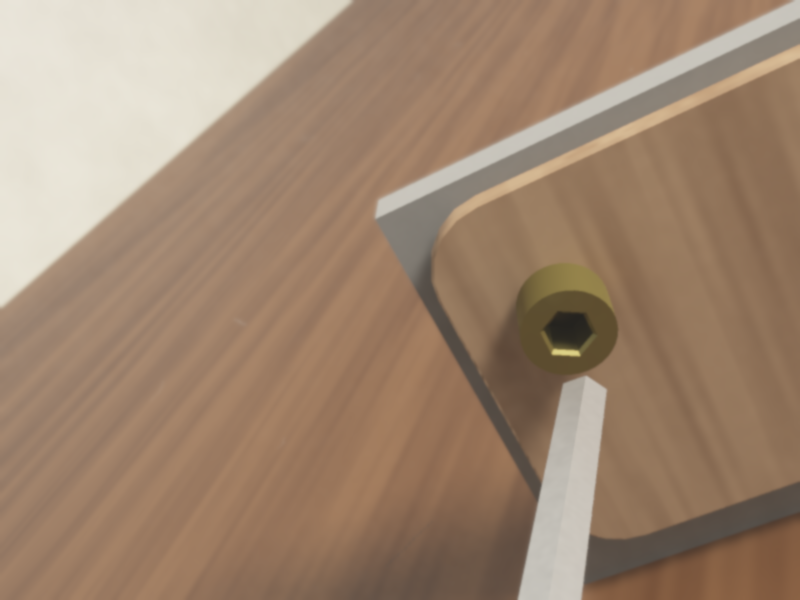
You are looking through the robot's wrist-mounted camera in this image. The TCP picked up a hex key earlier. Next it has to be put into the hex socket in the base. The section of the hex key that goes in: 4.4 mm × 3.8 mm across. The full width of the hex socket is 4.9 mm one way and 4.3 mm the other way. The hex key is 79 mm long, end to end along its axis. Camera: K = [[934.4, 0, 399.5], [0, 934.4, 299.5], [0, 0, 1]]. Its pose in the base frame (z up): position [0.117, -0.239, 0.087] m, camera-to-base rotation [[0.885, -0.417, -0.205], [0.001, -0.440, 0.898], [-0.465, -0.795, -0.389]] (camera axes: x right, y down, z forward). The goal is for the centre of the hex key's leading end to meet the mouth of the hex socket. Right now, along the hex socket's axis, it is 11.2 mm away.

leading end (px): (584, 395)
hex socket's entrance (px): (568, 333)
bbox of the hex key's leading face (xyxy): [561, 375, 606, 415]
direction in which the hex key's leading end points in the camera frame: [0.25, -0.40, 0.88]
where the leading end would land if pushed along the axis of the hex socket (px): (569, 333)
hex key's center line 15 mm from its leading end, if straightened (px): (609, 506)
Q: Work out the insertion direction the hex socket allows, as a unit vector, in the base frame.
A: [0.05, 1.00, 0.00]
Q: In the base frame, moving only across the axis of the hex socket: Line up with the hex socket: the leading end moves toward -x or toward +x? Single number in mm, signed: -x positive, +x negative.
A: 0.1
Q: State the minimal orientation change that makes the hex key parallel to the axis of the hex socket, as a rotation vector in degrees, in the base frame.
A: [8, 0, 9]
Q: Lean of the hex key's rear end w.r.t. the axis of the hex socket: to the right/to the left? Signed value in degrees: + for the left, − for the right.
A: 11
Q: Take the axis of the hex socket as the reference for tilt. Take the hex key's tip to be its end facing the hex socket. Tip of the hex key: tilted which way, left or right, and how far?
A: 11° to the right
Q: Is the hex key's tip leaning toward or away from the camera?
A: It's leaning away from the camera.
